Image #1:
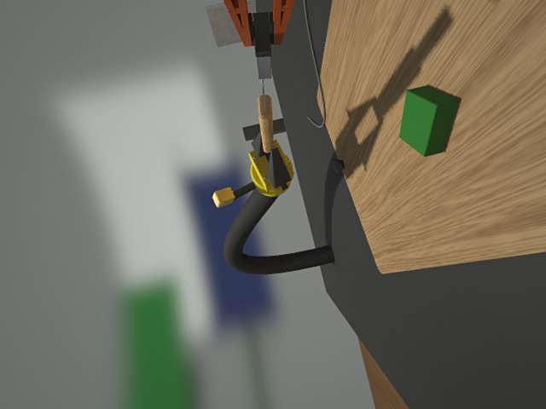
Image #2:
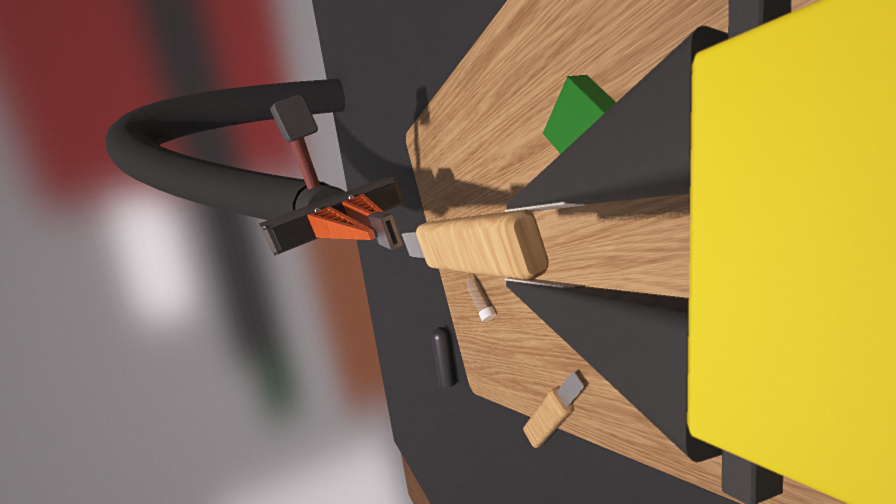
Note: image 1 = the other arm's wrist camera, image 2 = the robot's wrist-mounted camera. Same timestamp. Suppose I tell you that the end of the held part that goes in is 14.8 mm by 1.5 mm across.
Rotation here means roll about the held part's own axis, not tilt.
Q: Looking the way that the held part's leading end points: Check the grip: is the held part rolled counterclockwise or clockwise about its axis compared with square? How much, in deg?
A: 21.9° counterclockwise
